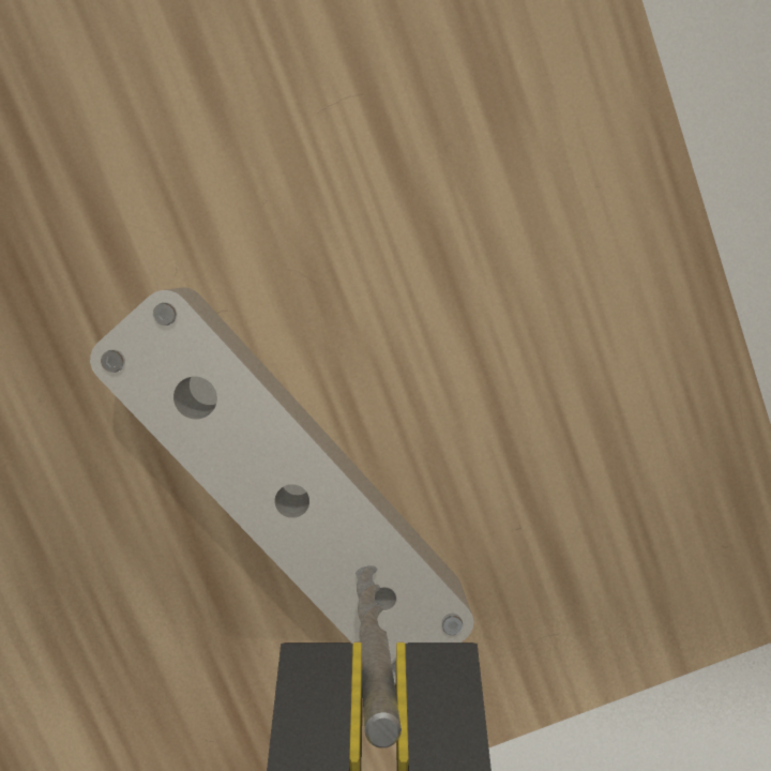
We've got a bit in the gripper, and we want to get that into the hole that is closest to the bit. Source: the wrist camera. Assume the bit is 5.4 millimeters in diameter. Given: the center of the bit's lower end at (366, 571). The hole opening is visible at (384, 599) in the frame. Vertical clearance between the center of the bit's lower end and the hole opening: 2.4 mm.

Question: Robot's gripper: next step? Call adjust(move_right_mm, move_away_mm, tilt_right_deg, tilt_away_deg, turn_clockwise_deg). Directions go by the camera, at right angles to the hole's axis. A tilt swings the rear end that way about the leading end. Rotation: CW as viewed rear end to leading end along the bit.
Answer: adjust(3.7, 8.8, -1, 5, 0)

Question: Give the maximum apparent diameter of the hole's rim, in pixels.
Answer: 24 px

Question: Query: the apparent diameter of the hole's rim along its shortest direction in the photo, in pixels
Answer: 23 px

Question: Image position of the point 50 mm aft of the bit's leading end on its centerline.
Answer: (375, 656)

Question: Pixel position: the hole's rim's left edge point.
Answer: (372, 600)

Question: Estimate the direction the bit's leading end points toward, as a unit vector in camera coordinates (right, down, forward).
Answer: [-0.05, -0.07, 1.00]

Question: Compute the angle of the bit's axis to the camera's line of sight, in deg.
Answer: 17.5°

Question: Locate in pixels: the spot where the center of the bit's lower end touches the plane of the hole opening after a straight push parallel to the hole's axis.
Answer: (366, 567)

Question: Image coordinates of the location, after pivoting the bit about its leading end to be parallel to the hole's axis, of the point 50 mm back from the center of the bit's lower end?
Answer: (373, 678)
